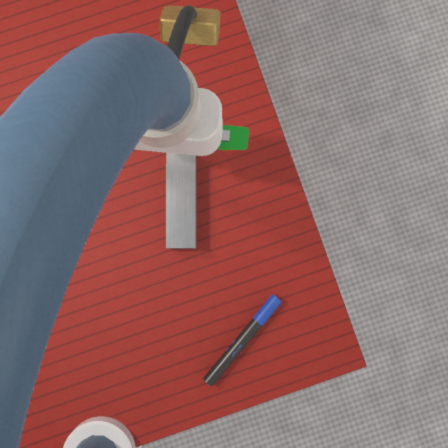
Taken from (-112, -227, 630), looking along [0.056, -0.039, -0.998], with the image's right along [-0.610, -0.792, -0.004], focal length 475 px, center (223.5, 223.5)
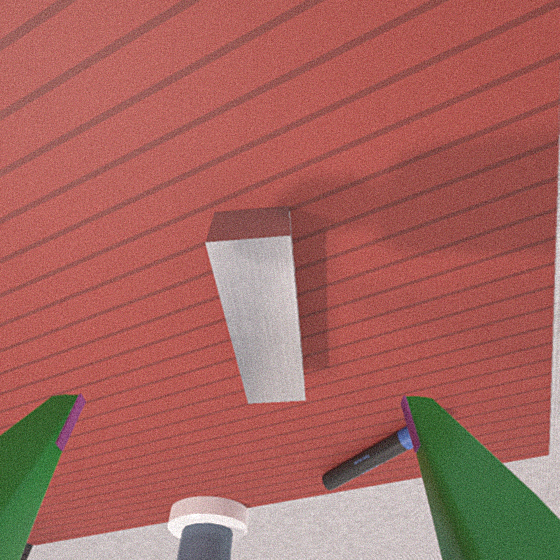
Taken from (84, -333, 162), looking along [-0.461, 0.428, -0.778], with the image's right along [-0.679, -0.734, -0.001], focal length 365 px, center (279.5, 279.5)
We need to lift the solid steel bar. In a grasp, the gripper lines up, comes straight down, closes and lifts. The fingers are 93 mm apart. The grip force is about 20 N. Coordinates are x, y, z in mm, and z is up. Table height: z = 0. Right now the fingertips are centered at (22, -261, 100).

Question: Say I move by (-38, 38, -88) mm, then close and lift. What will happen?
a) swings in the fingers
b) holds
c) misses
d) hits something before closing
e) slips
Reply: b
